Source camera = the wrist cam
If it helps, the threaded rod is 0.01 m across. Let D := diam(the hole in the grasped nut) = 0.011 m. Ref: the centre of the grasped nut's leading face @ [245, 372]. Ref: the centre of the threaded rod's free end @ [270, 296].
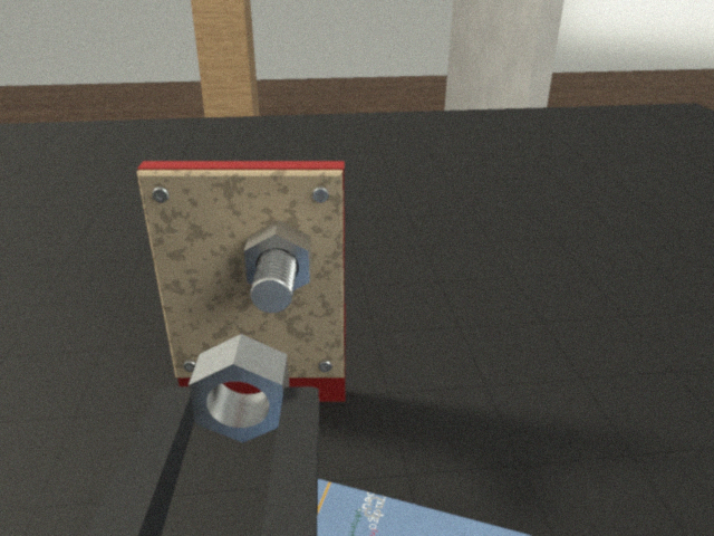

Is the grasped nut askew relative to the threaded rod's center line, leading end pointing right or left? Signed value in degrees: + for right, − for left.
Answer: 0.2

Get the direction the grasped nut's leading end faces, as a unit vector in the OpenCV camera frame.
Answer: [0.00, -0.50, 0.87]

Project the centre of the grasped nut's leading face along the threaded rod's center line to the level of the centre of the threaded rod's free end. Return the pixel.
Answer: [265, 289]

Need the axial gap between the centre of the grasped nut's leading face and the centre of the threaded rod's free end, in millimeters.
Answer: 28.7 mm

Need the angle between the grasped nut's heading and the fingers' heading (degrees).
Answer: 0.3°

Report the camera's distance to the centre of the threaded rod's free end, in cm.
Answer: 13.7 cm

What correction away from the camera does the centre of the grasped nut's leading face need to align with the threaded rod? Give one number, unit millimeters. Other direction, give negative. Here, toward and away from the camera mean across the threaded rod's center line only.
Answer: 1.5

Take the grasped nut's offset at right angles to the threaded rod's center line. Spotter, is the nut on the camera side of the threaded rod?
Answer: Yes
